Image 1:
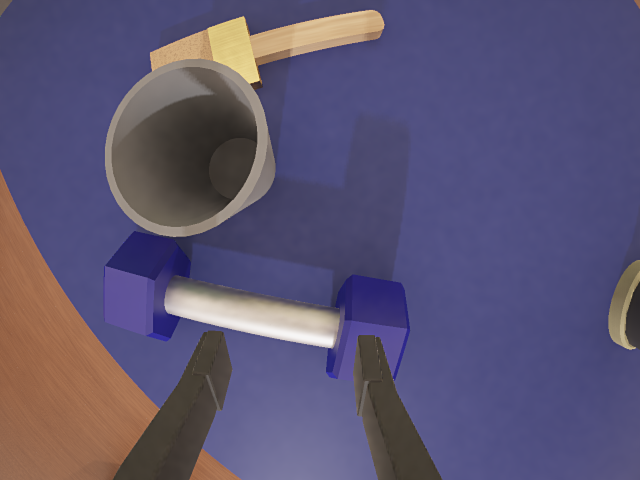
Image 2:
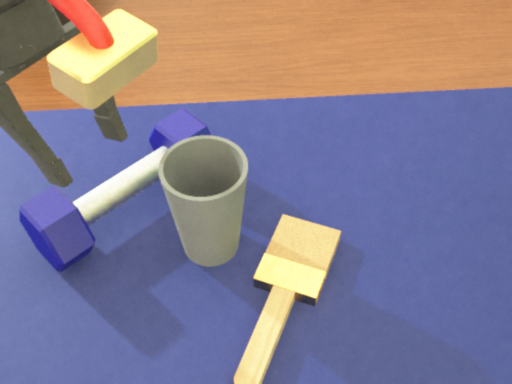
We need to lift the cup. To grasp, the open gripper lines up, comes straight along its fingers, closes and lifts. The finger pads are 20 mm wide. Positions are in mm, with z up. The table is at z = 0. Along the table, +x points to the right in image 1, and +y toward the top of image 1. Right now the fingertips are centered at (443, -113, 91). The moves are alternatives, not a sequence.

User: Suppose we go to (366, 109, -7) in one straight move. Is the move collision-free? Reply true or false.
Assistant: false

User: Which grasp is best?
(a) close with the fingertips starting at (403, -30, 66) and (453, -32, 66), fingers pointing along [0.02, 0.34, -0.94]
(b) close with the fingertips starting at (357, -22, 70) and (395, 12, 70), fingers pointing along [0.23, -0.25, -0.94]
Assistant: (a)

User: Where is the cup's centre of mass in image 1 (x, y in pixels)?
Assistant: (218, 160)
